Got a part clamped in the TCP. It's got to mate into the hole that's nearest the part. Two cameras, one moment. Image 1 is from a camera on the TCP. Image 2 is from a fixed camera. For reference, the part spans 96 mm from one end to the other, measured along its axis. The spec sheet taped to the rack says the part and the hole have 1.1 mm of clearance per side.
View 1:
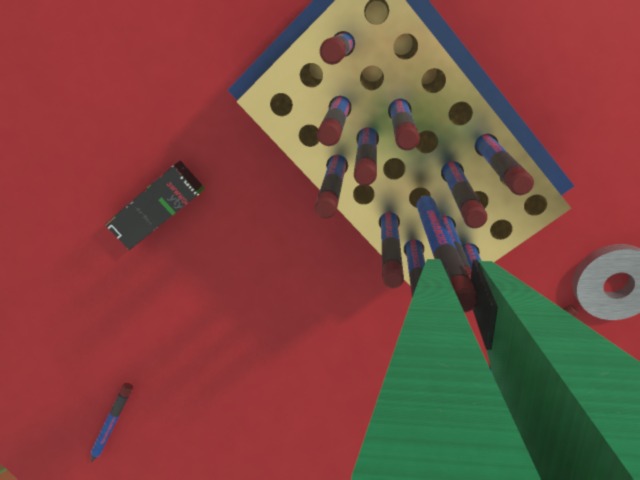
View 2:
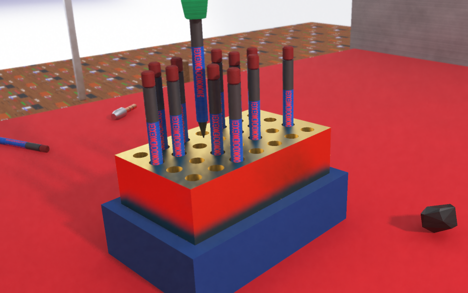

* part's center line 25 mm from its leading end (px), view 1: [429, 214]
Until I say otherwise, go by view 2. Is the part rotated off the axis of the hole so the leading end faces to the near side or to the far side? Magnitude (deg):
2° to the far side
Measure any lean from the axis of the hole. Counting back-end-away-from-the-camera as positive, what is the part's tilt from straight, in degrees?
-2 degrees
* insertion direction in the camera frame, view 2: [0.04, 0.93, 0.36]
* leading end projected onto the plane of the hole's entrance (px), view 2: [204, 145]
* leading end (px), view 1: [422, 195]
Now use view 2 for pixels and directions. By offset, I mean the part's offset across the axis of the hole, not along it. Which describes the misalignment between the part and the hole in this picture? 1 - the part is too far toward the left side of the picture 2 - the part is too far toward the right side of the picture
2
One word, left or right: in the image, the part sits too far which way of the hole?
right
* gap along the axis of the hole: 6.2 mm
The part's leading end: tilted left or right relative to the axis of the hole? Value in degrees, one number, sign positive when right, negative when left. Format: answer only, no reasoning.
0
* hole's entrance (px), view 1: [420, 197]
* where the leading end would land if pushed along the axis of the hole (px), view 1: [421, 191]
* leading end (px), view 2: [203, 137]
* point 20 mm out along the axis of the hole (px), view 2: [197, 119]
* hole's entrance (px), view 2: [199, 146]
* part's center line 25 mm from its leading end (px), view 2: [201, 103]
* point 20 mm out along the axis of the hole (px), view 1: [423, 212]
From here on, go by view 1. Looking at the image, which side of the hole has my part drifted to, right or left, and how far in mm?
Right, 1.3 mm
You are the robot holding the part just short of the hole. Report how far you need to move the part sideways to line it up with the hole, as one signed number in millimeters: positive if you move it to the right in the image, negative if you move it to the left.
-1.3 mm
